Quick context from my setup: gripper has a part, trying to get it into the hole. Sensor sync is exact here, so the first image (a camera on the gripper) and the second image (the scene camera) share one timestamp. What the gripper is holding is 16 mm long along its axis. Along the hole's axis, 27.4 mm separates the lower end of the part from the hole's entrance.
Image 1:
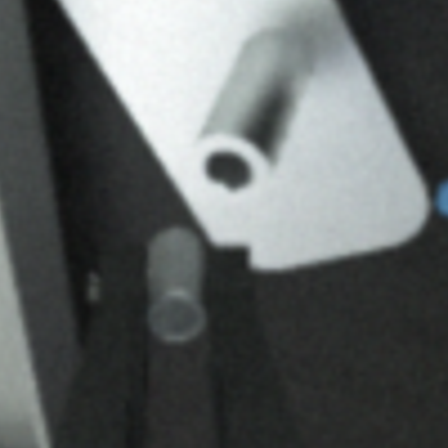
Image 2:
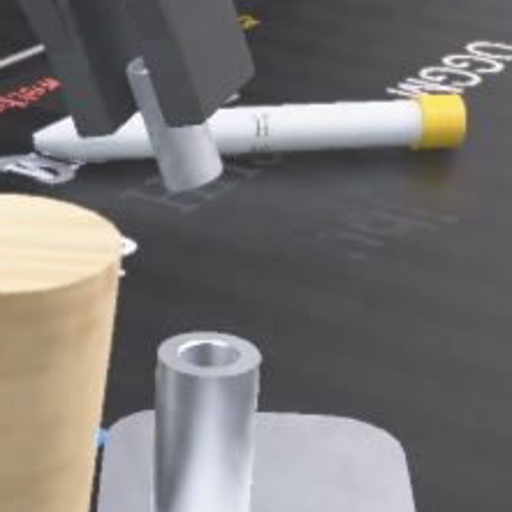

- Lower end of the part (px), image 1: x=176, y=252
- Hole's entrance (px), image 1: x=228, y=170
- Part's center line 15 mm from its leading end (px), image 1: x=176, y=313
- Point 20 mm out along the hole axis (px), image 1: x=191, y=252
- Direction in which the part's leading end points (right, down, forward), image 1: [0.00, -0.57, 0.82]
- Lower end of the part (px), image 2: x=194, y=176
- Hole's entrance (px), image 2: x=209, y=354
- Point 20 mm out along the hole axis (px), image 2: x=217, y=215
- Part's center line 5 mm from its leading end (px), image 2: x=182, y=141
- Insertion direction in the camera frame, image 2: [-0.02, 0.88, 0.48]
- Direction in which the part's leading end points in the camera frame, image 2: [0.34, 0.83, 0.45]
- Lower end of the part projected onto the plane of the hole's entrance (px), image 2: x=183, y=371
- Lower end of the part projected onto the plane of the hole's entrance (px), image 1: x=229, y=136
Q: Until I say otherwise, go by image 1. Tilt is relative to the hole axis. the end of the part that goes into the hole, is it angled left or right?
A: left
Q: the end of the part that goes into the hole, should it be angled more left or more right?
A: right
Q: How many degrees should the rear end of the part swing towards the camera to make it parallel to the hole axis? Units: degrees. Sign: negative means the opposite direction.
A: -16
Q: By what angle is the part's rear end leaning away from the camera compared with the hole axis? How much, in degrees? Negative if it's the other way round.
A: -16
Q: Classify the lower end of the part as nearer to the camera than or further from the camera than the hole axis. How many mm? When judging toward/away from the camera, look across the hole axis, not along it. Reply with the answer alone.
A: Nearer, 6.4 mm
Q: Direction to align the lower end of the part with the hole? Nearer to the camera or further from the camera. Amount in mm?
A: Further, 6.4 mm
